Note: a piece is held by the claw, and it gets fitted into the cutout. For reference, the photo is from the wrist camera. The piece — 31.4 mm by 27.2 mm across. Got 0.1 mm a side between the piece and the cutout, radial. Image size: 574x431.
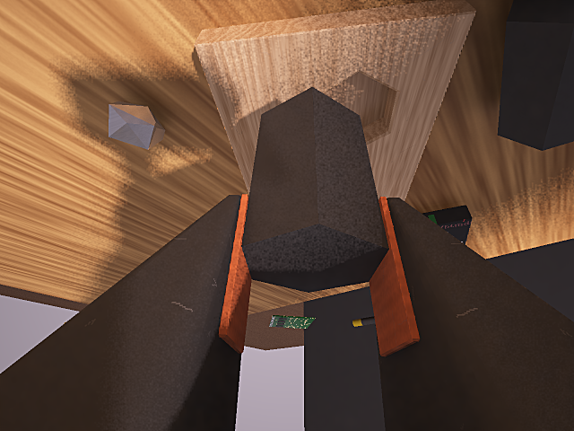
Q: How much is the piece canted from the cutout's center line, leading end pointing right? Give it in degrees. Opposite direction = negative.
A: 0
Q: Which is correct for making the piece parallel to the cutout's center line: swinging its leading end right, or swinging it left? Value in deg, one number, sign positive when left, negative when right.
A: 0
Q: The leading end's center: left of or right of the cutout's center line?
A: left
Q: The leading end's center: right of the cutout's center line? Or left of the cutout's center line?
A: left
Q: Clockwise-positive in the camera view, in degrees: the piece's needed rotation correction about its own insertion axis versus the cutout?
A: -6°
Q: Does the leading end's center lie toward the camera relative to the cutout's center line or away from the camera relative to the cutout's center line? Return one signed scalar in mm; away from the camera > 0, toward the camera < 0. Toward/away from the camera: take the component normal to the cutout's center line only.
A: -11
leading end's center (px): (308, 138)
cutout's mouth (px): (354, 117)
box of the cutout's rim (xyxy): [317, 75, 396, 149]
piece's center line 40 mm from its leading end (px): (312, 258)
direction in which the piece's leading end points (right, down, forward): [0.02, -0.82, 0.58]
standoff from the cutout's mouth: 22 mm
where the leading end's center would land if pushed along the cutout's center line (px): (307, 97)
